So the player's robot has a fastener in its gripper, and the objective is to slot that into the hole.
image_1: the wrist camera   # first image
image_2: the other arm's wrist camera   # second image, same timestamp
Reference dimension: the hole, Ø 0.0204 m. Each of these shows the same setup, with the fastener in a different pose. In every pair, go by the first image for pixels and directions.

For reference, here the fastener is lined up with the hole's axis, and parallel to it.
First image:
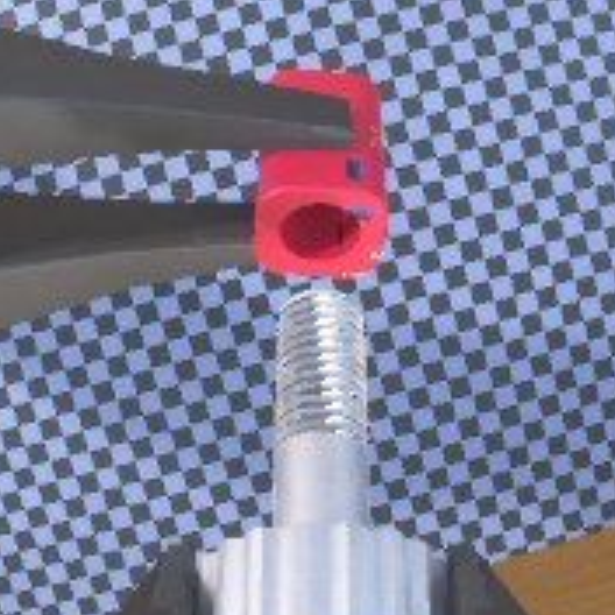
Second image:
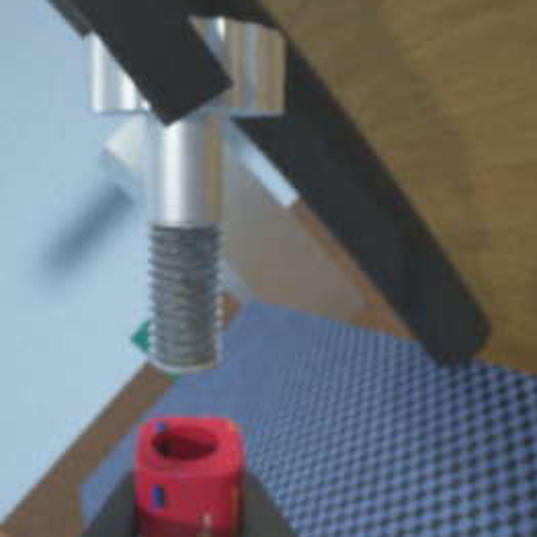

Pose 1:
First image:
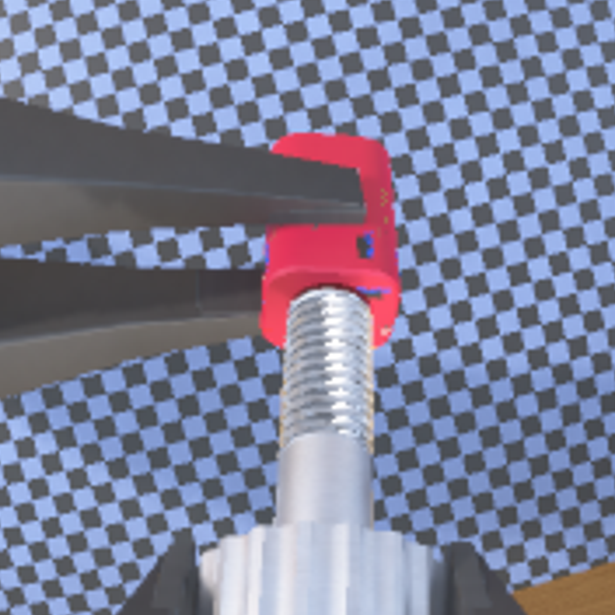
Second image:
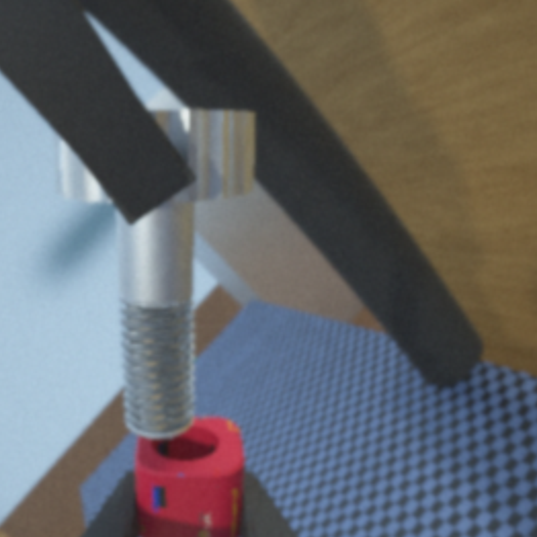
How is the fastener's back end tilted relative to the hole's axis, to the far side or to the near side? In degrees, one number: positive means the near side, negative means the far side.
0

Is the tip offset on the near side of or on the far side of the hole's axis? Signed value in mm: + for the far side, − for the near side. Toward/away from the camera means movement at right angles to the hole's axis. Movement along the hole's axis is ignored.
-7.4

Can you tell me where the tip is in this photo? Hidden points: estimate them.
x=329, y=314

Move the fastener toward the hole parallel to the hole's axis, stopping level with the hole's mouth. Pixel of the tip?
x=329, y=290

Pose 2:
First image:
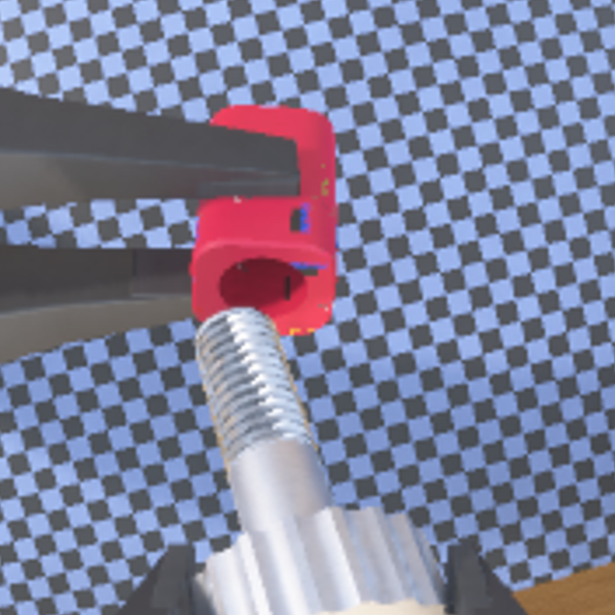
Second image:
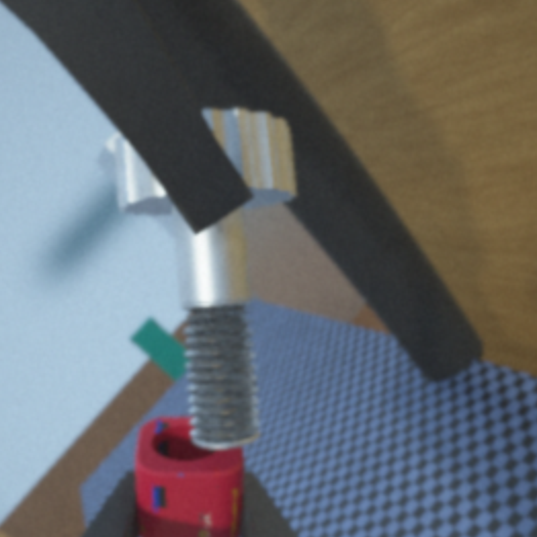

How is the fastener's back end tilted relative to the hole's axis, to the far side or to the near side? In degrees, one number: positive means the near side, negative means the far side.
5

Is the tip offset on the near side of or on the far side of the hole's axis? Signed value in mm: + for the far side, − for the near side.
11.7

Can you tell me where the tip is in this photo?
x=234, y=335

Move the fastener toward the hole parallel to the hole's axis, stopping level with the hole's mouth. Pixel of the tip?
x=235, y=320

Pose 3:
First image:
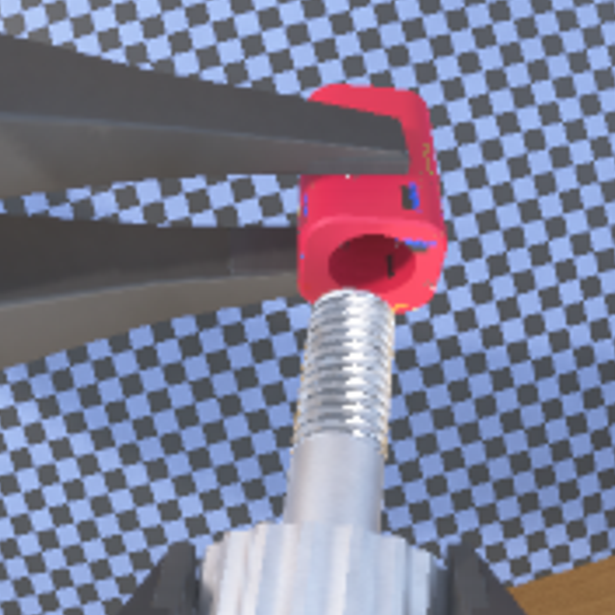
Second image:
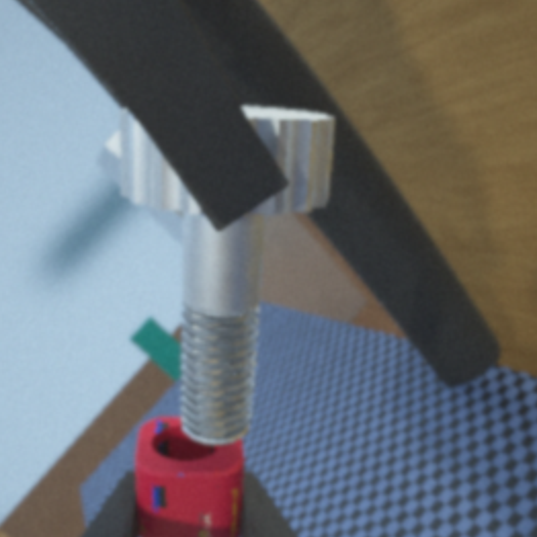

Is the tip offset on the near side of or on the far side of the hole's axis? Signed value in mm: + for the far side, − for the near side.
8.0

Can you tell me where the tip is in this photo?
x=352, y=314

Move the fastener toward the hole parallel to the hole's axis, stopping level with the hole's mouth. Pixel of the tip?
x=351, y=289

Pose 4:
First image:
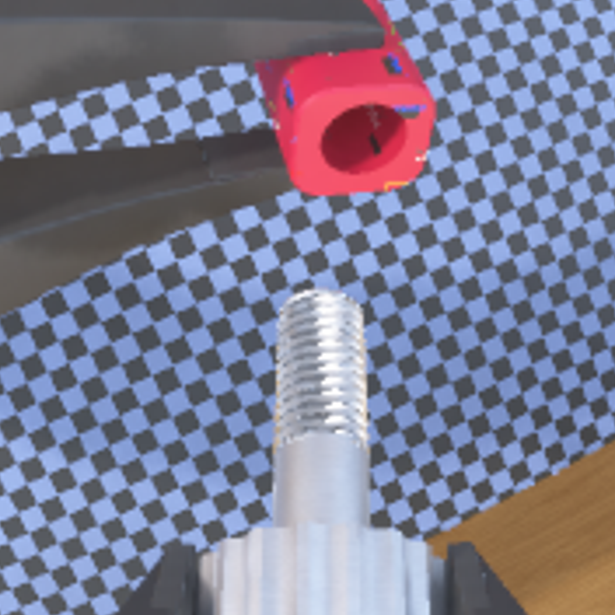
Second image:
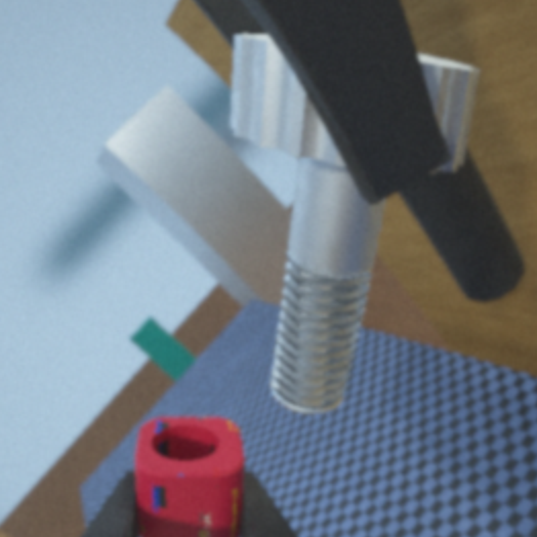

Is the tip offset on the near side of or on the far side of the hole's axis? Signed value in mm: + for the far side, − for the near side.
25.7

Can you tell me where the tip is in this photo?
x=320, y=314

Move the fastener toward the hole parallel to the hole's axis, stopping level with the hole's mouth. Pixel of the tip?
x=299, y=245
